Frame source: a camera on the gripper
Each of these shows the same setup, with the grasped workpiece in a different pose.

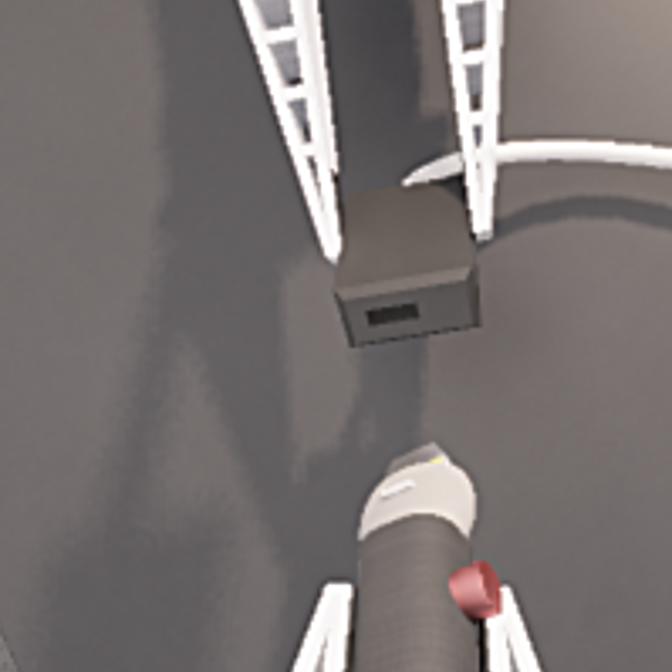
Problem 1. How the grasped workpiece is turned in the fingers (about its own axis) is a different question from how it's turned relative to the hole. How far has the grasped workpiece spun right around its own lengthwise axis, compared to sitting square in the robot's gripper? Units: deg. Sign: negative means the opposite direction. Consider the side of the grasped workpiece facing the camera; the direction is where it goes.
-30

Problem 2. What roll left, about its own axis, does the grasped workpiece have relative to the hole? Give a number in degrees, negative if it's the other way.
19

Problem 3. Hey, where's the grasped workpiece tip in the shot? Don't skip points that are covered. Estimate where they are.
(417, 456)

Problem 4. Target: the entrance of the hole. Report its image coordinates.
(392, 314)

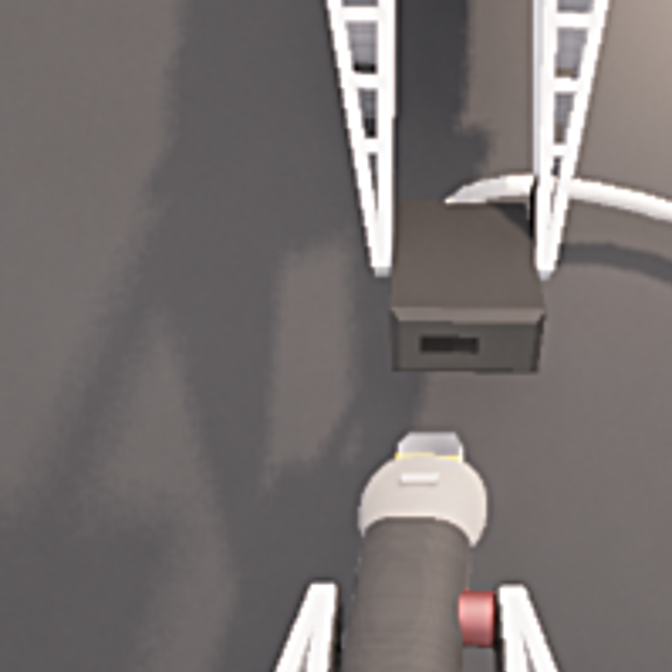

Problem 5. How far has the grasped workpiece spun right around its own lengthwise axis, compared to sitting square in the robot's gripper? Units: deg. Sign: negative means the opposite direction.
-7

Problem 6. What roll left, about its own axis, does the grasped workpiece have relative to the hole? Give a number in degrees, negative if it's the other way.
6

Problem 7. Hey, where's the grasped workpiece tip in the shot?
(432, 439)

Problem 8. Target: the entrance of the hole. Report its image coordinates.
(449, 345)

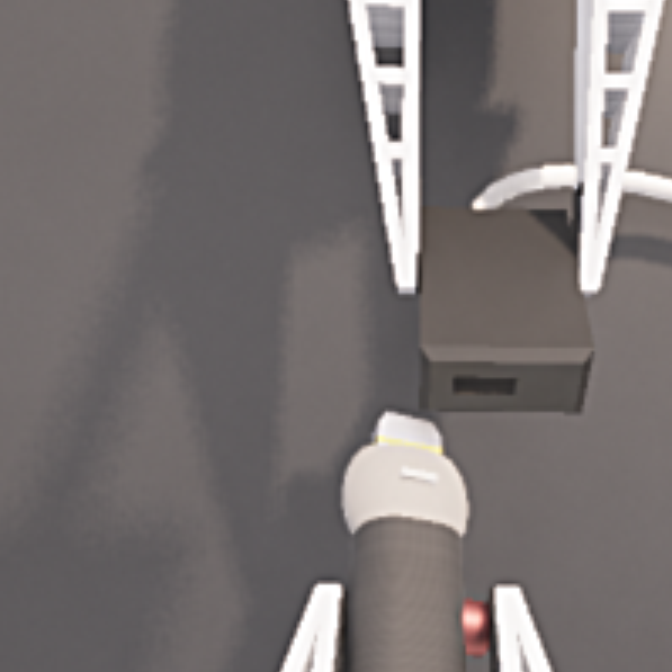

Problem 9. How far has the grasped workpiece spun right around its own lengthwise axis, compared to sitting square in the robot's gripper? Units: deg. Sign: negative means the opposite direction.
19

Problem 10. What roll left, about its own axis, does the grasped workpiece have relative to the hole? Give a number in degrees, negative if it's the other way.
-19

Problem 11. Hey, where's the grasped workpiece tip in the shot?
(406, 421)

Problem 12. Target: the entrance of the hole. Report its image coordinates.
(484, 386)

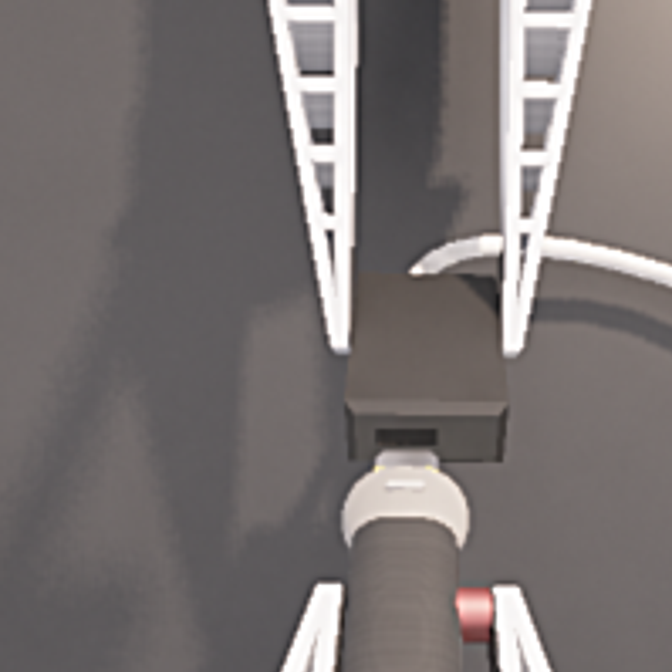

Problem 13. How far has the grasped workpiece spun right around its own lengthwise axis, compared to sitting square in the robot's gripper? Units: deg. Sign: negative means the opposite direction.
0

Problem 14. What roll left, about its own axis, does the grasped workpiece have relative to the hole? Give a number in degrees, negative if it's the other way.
0

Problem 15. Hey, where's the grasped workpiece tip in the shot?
(407, 456)

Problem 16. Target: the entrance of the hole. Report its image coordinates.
(407, 437)

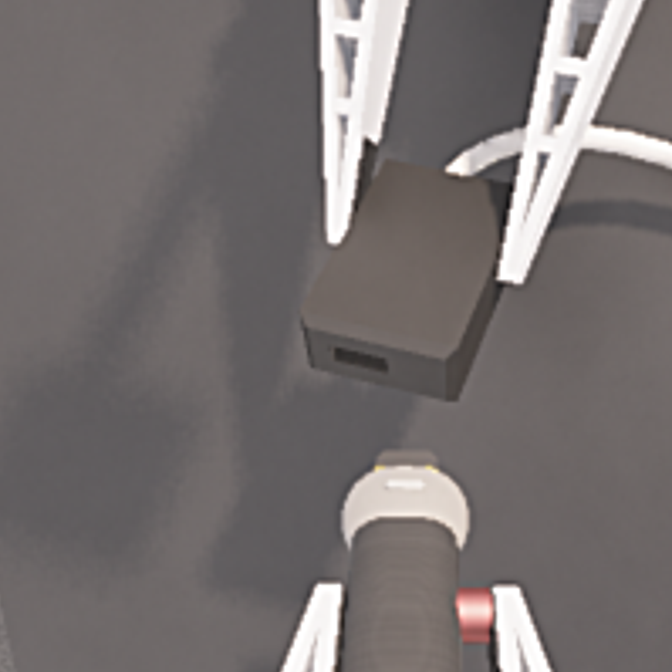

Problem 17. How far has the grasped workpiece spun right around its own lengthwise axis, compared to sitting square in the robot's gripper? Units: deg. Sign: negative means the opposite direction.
0

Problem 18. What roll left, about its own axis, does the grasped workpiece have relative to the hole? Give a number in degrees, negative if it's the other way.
0

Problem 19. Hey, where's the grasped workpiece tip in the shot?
(407, 456)

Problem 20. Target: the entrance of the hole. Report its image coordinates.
(358, 359)
